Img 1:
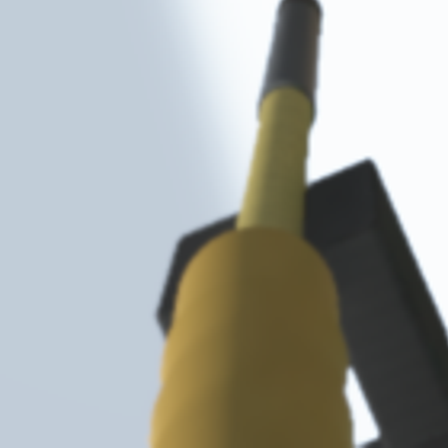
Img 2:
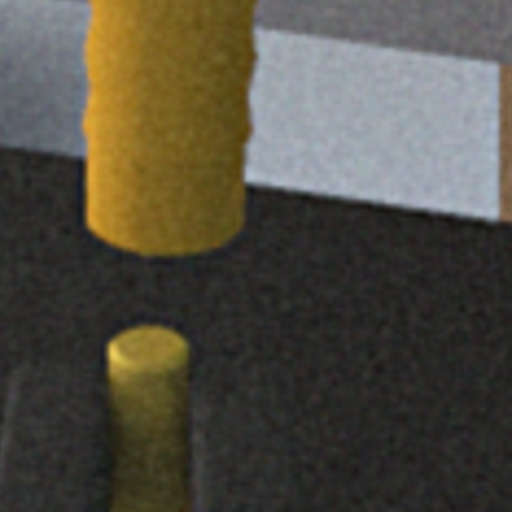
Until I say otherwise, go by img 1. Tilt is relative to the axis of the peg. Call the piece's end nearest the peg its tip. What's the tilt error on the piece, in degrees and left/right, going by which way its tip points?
3° left
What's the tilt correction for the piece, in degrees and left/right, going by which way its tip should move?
3° right
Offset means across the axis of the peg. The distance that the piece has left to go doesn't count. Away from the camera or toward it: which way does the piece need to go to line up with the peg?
away
